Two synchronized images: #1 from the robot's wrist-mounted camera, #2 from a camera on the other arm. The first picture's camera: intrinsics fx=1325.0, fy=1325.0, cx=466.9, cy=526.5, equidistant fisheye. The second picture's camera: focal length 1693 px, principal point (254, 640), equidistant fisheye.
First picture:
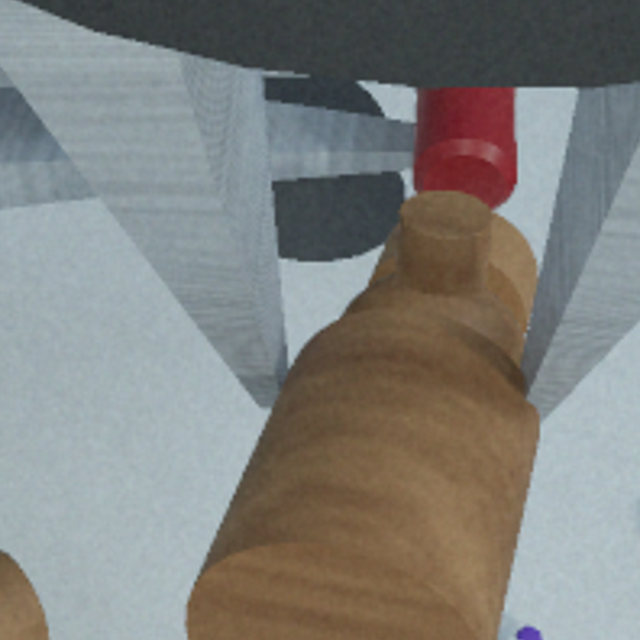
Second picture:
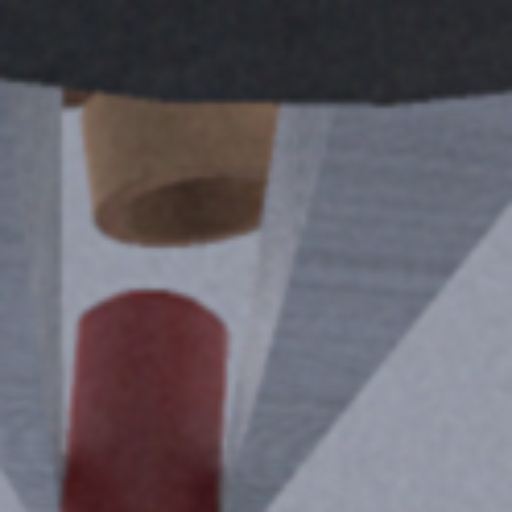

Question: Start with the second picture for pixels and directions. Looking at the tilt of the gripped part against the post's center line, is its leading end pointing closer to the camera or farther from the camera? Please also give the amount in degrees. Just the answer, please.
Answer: 10° farther
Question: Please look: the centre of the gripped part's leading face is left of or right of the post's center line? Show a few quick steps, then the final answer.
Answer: Leading end at (197, 209), post at (153, 318)
Gap along the axis ≈ 14.9 mm
Pushed straight on, it lands at (190, 320)
Its miss has a component of 36.9 px right
Scale that way ≈ 8.95 px/mm
Offset = 36.9 / 8.95 = 4.1 mm
=> Right
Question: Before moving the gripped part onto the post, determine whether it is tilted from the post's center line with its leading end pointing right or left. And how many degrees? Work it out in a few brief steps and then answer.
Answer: Leading end at (197, 209)
10 mm back along its center line: (186, 132)
If it were straight, that would be at (202, 139)
The difference has a component of 16.8 px left
At about 8.47 px/mm, that's 16.8 / 8.47 = 2.0 mm
Its tail end leans asin(2.0 / 10) = 12° that way, so its leading end points right
=> 12° right
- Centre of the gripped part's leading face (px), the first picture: (460, 269)
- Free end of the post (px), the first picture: (464, 186)
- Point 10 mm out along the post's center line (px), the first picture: (463, 228)
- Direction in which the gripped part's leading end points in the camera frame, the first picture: [0.17, -0.68, 0.71]
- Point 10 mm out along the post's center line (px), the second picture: (159, 242)
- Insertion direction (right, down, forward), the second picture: [-0.04, 0.95, -0.32]
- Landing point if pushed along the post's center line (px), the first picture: (461, 205)
